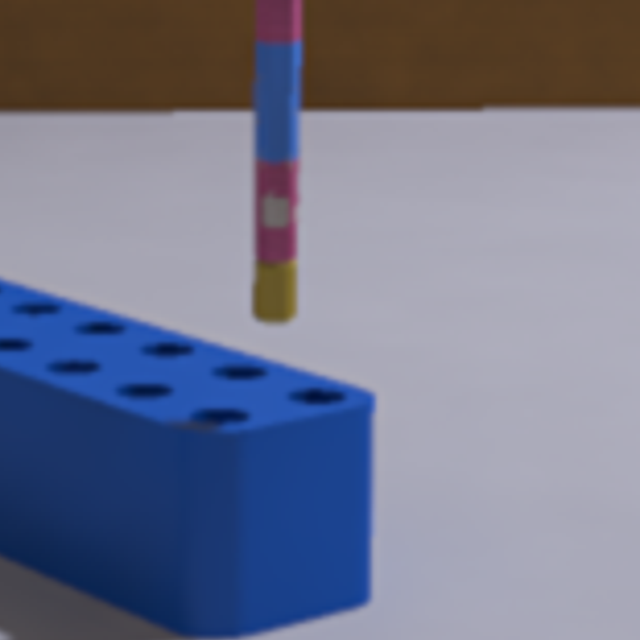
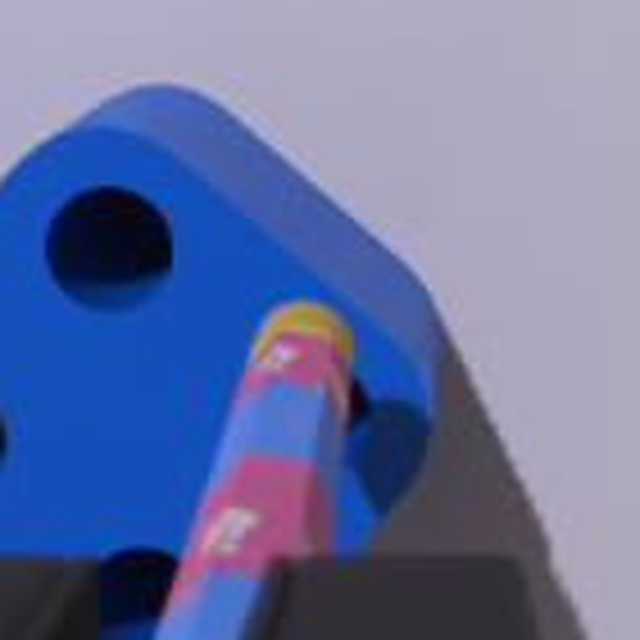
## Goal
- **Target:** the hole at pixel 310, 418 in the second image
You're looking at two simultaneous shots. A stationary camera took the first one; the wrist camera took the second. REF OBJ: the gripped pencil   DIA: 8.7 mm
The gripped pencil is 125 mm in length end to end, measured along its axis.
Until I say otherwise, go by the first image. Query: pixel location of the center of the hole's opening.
(219,416)
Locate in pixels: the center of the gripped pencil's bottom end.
(274,319)
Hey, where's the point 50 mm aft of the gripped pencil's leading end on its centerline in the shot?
(277,66)
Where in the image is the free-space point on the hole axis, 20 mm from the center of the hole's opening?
(219,318)
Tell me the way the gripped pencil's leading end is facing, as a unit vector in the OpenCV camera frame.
[0.01, 0.96, 0.27]
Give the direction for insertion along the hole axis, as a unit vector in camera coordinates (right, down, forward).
[0.01, 0.97, 0.24]
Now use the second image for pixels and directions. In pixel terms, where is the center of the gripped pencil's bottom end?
(304,348)
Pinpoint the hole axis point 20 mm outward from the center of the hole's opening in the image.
(293,470)
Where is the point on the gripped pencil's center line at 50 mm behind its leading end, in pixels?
(272,492)
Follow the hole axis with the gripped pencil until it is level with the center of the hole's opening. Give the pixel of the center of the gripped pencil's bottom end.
(320,305)
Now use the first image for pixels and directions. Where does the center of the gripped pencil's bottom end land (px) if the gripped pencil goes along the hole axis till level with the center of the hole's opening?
(274,420)
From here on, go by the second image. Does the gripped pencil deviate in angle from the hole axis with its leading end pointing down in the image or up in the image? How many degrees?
0°
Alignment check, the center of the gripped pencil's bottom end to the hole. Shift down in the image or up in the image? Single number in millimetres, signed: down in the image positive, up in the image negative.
11.2
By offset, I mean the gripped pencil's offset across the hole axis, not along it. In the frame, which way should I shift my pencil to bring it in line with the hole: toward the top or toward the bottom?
bottom
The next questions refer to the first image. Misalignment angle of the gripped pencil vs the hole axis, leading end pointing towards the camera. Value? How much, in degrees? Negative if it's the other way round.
-2
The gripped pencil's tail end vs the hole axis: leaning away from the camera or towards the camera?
towards
